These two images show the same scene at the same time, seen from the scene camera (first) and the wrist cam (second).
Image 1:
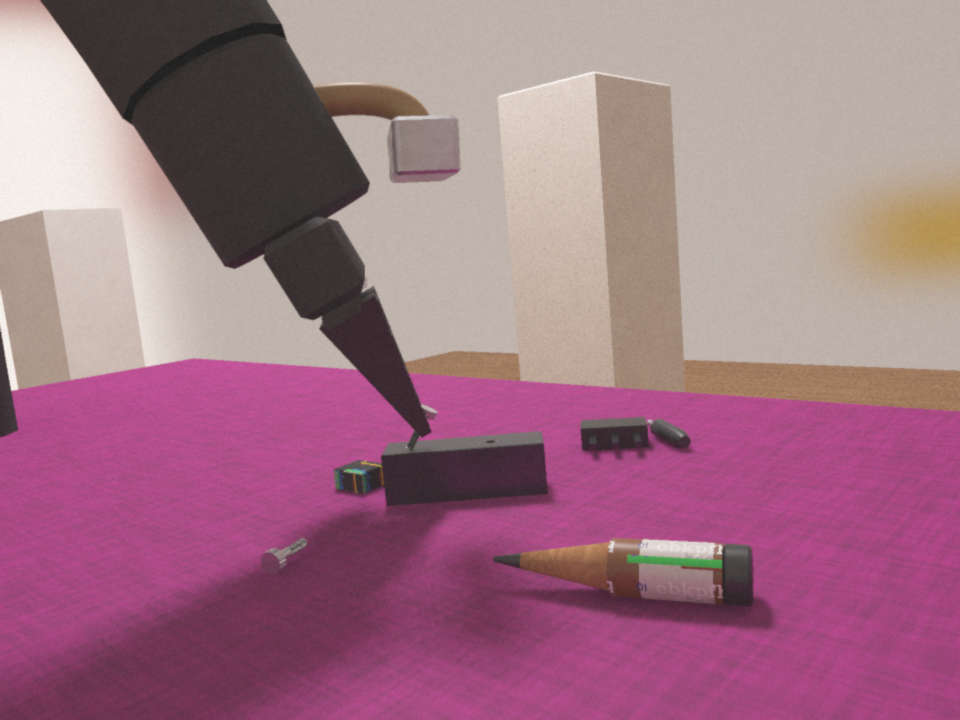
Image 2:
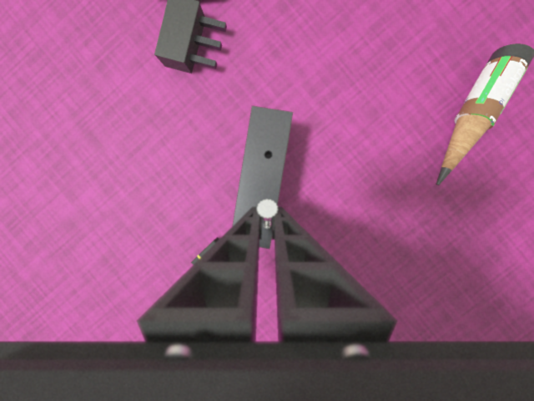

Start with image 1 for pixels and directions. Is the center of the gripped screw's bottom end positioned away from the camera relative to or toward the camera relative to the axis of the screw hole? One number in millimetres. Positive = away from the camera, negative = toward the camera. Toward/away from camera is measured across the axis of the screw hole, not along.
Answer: -2.5

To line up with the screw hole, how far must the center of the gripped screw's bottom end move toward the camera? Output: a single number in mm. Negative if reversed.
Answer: -2.5
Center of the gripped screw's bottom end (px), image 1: [409, 449]
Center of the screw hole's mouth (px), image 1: [490, 441]
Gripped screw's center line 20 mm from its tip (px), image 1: [426, 411]
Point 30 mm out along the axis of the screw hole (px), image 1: [485, 380]
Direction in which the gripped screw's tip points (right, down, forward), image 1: [-0.42, 0.90, 0.10]
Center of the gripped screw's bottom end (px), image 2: [267, 225]
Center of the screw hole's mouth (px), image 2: [268, 154]
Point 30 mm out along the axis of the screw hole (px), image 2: [266, 142]
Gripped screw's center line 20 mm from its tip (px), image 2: [267, 209]
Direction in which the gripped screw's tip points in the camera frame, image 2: [0.00, 0.46, 0.89]
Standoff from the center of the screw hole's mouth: 1.0 mm
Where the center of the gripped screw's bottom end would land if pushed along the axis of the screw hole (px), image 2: [267, 224]
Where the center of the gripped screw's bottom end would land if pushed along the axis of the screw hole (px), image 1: [409, 451]
